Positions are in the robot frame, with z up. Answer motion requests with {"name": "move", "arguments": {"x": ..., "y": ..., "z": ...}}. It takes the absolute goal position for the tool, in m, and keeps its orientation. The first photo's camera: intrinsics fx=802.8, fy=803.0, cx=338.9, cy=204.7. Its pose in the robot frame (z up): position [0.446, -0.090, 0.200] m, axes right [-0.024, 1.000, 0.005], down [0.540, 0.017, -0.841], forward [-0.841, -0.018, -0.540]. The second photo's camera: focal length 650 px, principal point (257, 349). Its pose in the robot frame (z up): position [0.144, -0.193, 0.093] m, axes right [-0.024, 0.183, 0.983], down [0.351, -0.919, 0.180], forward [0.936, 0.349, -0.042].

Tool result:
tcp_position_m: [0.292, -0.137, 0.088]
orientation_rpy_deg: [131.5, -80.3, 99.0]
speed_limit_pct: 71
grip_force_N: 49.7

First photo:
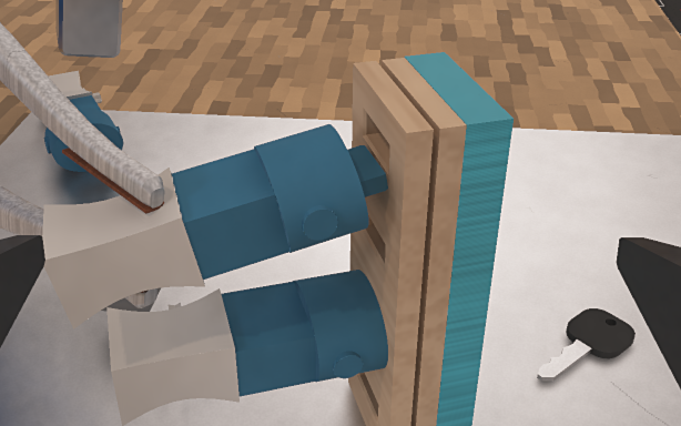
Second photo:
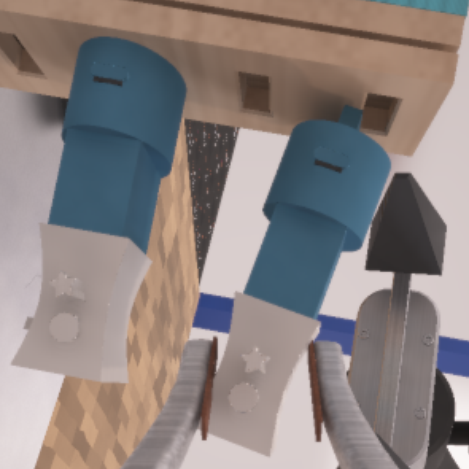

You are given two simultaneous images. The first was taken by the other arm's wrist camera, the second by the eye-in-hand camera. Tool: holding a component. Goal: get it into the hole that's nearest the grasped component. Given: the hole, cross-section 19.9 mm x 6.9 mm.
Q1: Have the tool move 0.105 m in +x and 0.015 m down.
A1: {"name": "move", "arguments": {"x": 0.397, "y": -0.137, "z": 0.073}}
